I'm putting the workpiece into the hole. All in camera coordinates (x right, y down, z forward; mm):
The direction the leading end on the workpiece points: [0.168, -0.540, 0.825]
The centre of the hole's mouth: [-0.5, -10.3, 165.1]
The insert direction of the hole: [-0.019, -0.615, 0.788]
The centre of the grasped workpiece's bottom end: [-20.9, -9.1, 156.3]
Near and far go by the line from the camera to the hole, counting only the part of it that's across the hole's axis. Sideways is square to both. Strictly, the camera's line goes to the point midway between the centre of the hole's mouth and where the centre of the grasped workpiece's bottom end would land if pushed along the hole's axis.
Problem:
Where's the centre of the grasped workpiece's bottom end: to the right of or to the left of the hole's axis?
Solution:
Left
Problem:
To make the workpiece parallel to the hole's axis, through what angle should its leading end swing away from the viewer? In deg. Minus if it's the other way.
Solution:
-4
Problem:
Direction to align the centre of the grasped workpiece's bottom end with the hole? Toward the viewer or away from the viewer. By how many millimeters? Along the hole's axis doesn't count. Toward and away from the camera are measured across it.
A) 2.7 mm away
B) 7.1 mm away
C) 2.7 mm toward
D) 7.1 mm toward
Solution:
A
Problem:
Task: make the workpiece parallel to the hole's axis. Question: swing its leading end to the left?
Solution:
Yes
